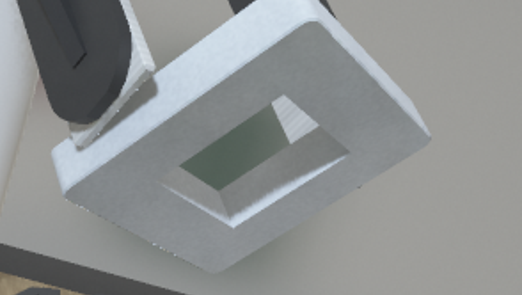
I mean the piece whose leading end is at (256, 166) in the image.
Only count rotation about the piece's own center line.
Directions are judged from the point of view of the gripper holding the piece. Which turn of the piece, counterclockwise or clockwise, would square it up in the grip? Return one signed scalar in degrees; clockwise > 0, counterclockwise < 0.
17
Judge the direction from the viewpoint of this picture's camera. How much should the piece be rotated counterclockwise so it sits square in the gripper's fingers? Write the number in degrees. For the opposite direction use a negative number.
17
